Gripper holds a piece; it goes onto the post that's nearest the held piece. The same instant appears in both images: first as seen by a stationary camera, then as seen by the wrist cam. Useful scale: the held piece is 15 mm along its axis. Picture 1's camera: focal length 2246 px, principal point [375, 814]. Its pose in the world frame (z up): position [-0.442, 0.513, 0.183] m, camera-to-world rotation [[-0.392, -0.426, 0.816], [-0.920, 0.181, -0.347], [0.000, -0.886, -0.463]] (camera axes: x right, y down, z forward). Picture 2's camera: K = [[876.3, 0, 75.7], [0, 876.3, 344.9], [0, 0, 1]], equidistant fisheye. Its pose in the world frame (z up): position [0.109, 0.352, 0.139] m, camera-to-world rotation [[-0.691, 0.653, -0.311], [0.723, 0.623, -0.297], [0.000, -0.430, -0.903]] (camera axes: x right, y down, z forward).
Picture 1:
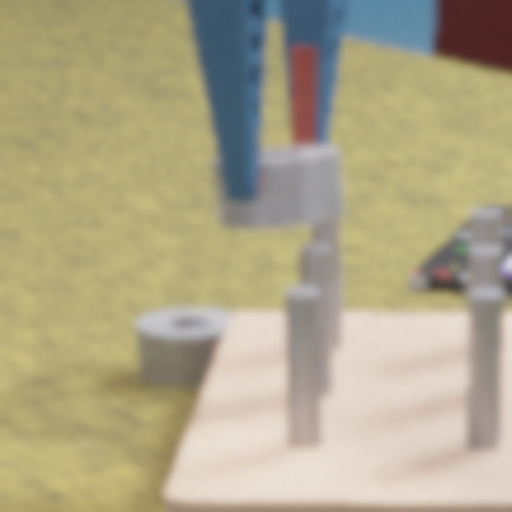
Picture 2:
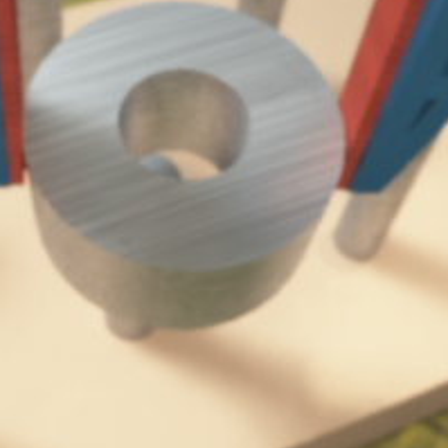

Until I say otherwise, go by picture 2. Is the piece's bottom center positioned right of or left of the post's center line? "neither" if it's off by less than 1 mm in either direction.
Right

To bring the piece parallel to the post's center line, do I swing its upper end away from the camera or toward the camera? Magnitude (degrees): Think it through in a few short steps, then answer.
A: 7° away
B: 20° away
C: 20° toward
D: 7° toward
If it were straight, the piece would be seen about 36° from end-on
It's seen about 29° from end-on
Its upper end leans 36 - 29 = 7° toward the camera, so its bottom points away from the camera
Answer: A

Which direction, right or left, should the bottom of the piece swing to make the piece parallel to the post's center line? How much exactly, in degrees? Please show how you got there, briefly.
Bottom at [174, 199]
10 mm back along its center line: [181, 150]
If it were straight, that would be at [184, 141]
The difference has a component of 1.8 px left
At about 10.26 px/mm, that's 1.8 / 10.26 = 0.2 mm
Its upper end leans asin(0.2 / 10) = 1° that way, so its bottom points right
Answer: 1° left

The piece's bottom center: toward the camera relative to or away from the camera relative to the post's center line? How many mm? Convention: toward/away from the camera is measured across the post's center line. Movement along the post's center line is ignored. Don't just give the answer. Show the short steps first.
Picture 2: bottom at [174, 199], post at [147, 178]
Picture 1: bottom at [281, 219], post at [314, 248]
Let g be the gap along the axis, d the offset away from picture 2's camera, and s the offset to the right in picture 2
s ≈ 3.4 mm
In picture 2 it looks -1.8 mm out along the axis: 0.6 g + 0.8 d - 0.02 s = -1.8
In picture 1 it looks 6.6 mm out along the axis: 0.97 g - 0.13 d - 0.19 s = 6.6
Solving: g = 6.5 mm, d = -7.1 mm
Answer: 7.1 mm toward
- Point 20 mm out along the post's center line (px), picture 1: [313, 163]
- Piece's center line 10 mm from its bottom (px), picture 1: [277, 176]
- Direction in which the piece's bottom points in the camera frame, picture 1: [0.09, 0.92, 0.39]
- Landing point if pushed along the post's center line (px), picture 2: [169, 232]
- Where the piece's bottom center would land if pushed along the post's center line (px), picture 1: [282, 247]
